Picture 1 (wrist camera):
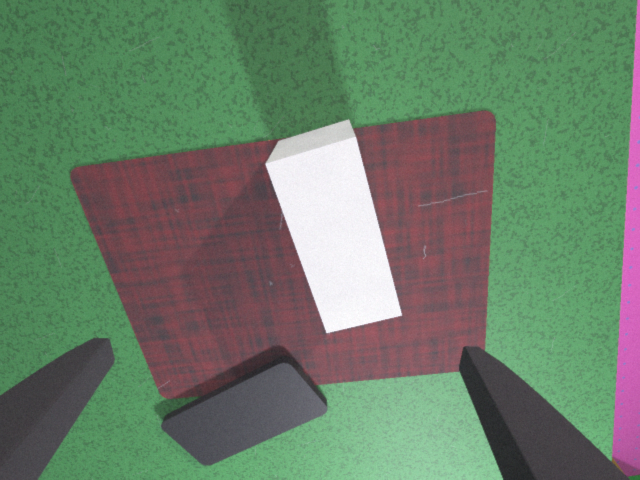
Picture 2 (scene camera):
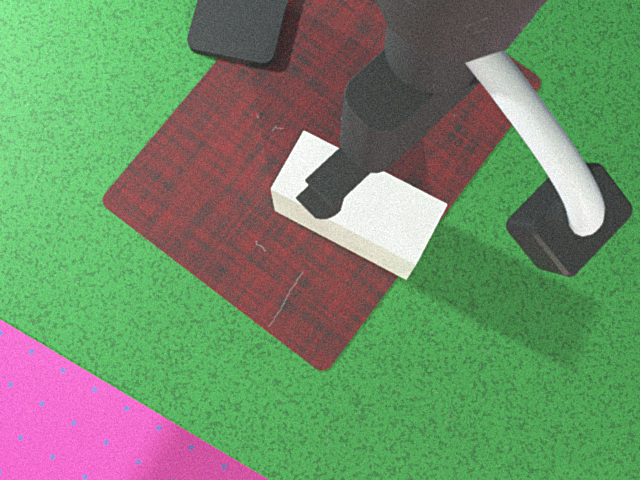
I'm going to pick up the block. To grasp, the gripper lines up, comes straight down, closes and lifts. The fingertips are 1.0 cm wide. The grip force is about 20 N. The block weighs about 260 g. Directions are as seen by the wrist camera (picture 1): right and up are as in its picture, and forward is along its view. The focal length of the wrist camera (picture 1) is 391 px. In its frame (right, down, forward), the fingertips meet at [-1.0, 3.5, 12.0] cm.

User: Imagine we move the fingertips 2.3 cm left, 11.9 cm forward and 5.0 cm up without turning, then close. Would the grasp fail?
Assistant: Yes.
